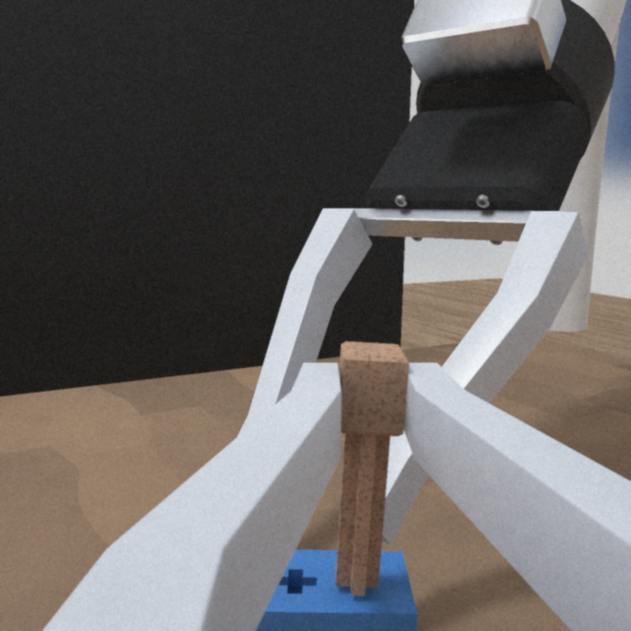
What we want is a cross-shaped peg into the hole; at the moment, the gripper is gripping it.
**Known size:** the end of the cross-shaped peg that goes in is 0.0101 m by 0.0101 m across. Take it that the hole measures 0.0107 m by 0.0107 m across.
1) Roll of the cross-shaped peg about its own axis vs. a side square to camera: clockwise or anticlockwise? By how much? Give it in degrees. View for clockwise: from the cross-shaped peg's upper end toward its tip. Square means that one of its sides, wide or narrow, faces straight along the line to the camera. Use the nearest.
6° anticlockwise

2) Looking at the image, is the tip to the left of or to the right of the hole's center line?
right

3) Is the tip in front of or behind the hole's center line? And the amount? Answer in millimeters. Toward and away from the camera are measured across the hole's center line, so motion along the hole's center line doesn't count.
2.7 mm in front

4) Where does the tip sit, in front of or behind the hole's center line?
in front

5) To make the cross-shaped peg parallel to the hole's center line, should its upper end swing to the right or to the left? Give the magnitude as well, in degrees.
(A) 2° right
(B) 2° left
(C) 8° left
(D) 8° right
B
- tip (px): [356, 583]
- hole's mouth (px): [295, 581]
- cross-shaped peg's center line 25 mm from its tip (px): [363, 485]
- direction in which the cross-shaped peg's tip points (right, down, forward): [-0.06, 0.98, 0.18]
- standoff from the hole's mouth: 1.5 mm
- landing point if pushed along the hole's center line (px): [356, 589]
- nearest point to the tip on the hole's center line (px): [295, 575]
